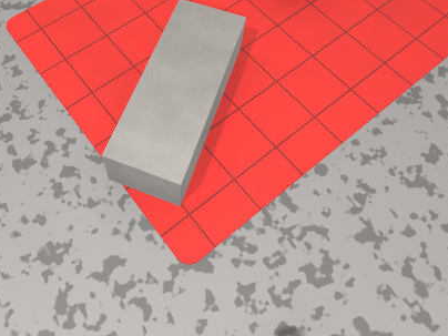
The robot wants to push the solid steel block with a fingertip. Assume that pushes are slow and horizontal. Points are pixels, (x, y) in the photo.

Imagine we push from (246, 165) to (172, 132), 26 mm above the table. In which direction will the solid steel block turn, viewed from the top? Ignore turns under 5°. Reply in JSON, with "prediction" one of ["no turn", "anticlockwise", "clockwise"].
{"prediction": "clockwise"}

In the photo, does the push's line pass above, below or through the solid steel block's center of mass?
Below it

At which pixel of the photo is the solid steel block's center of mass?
(180, 95)
